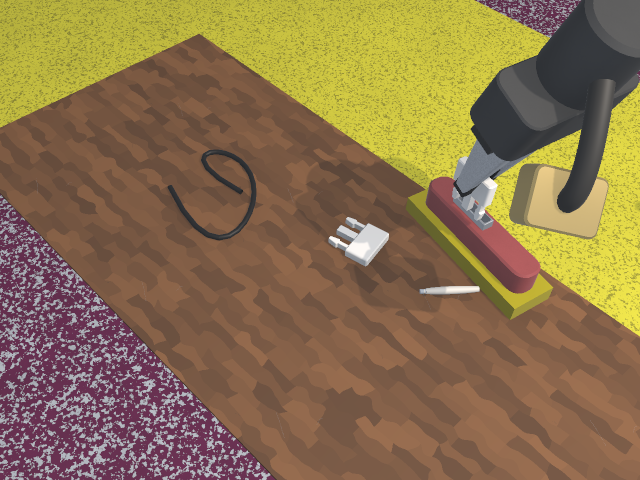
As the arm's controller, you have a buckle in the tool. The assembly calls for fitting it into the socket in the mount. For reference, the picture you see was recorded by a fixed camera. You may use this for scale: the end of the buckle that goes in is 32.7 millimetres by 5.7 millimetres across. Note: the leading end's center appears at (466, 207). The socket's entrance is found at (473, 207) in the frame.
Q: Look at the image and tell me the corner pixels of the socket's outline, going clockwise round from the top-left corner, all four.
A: (456, 195), (463, 192), (491, 219), (484, 223)

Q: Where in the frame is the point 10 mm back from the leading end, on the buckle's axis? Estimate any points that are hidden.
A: (469, 198)

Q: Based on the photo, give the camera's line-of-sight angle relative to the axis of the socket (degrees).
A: 45.6

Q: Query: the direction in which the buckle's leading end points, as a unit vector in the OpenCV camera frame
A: [-0.07, 0.65, 0.75]

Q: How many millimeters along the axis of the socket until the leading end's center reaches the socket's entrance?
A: 5 mm

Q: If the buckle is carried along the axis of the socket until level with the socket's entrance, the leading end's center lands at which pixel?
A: (465, 211)

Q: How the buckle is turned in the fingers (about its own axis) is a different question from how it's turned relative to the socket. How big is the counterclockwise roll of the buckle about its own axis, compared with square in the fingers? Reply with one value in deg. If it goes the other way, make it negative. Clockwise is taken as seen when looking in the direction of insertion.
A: 0.0

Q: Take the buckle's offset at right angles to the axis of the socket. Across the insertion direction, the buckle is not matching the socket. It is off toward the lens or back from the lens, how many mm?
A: Toward the lens, 7 mm.

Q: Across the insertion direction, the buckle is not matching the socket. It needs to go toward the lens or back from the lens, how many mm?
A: Back from the lens, 7 mm.

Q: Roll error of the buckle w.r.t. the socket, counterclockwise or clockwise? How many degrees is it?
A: 0.7° counterclockwise

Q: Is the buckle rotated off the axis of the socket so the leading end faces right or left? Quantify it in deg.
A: 1.1° left
